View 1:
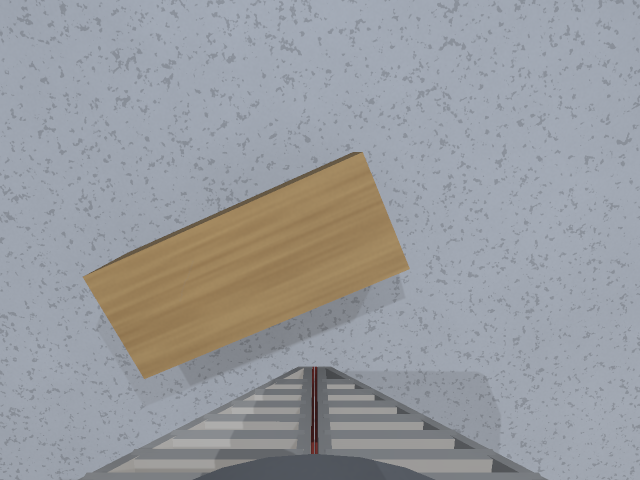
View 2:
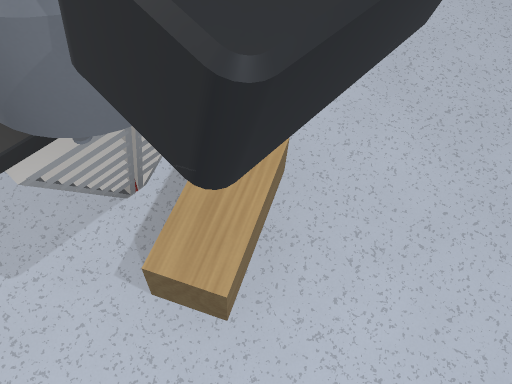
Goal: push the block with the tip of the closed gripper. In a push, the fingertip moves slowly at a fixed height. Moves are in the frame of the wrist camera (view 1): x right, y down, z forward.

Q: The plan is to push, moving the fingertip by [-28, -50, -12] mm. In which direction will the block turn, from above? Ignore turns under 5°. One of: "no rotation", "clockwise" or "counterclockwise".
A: clockwise

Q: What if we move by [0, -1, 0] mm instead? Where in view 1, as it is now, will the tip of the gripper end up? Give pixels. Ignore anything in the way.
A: [314, 377]

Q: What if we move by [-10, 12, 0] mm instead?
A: [281, 420]
